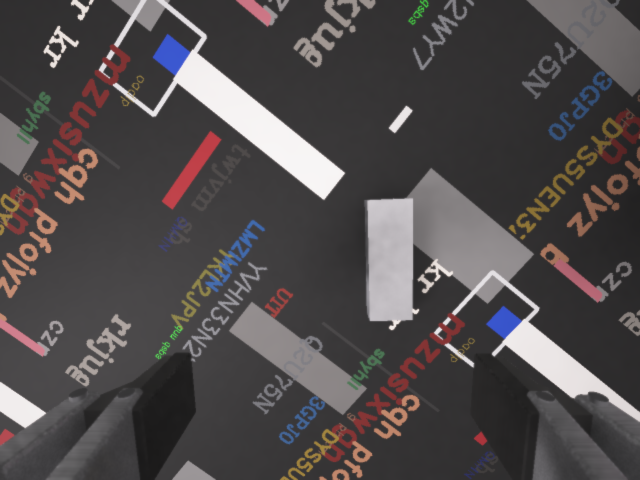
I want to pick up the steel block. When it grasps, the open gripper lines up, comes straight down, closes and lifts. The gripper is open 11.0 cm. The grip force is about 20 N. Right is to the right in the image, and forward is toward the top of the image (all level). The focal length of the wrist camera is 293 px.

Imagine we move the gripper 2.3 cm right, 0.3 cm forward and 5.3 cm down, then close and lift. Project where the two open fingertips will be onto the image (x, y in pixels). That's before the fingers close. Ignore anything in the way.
(274, 321) and (468, 321)

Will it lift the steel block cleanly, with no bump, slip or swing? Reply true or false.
true

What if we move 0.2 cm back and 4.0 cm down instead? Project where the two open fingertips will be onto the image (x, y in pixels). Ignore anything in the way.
(228, 339) and (434, 339)

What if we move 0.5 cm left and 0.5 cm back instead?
(182, 393) and (457, 395)

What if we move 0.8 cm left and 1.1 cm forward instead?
(172, 357) and (452, 358)

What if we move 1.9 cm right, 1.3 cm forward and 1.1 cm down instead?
(247, 341) and (508, 341)
